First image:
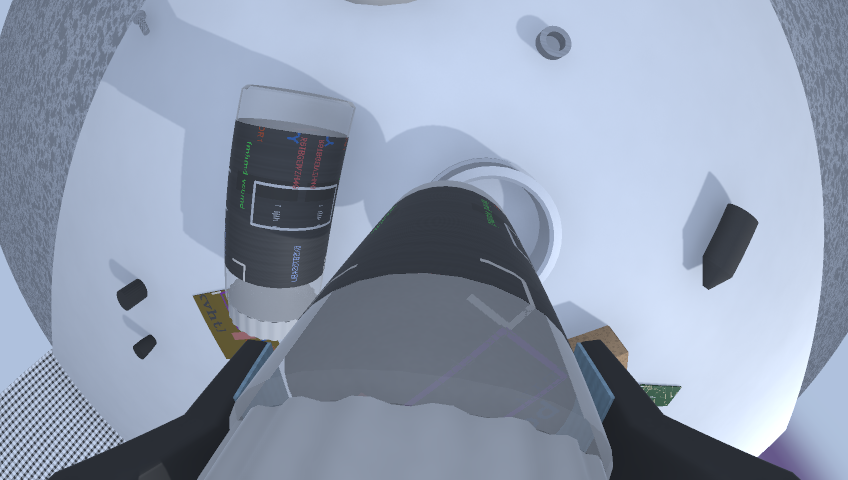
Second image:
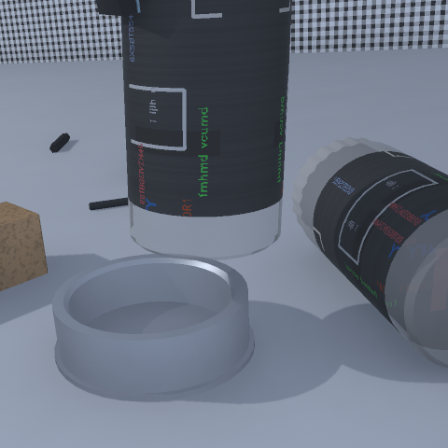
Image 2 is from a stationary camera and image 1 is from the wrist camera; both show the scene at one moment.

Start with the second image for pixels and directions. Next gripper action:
Swing the held jar's rear end 3 degrees left, pivoting on its leading end. Shift the held jar 22.3 mm left and 3.0 mm toward the camera. Then push it straight in.
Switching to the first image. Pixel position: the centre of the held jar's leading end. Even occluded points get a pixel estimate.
(446, 245)
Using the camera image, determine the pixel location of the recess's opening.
(490, 242)
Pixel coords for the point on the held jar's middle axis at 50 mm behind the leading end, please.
(439, 307)
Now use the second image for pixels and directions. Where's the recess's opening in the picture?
(148, 291)
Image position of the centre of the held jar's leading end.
(204, 235)
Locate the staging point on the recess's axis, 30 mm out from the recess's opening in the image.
(141, 217)
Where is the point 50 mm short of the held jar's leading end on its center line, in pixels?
(204, 98)
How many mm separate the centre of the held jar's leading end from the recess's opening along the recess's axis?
20.2 mm
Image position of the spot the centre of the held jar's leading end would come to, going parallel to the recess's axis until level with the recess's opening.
(206, 284)
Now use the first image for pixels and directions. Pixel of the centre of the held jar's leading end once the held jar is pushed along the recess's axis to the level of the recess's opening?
(446, 230)
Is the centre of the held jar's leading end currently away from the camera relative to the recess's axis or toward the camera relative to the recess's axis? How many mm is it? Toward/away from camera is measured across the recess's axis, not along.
toward, 11.8 mm
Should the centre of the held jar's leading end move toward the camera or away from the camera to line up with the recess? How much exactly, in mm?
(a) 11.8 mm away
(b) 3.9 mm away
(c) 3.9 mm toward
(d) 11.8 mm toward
a
